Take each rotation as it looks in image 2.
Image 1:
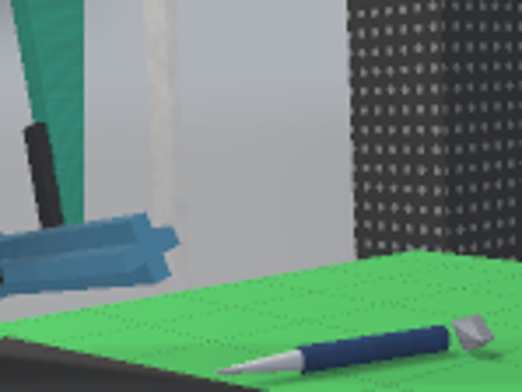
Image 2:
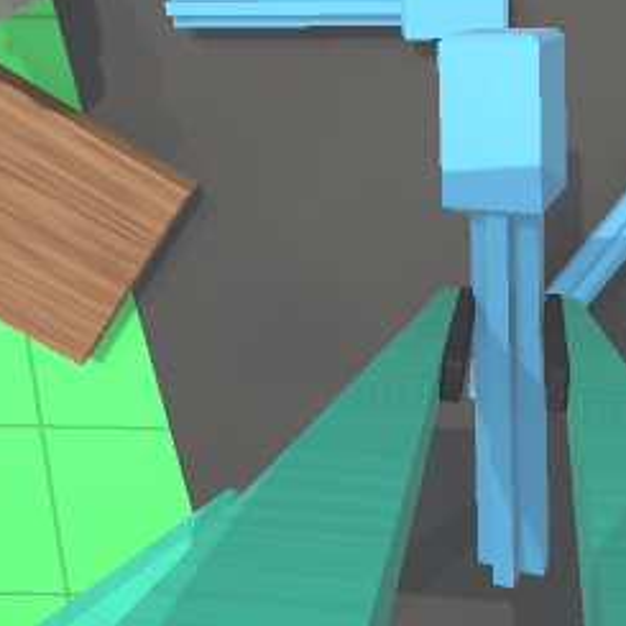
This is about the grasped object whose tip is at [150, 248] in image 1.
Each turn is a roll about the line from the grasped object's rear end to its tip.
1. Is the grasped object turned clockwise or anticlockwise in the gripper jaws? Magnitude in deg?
Clockwise, 16°
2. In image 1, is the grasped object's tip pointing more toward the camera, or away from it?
Toward
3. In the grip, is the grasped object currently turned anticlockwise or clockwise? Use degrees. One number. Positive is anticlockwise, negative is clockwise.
-16
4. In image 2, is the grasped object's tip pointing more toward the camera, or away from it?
Away
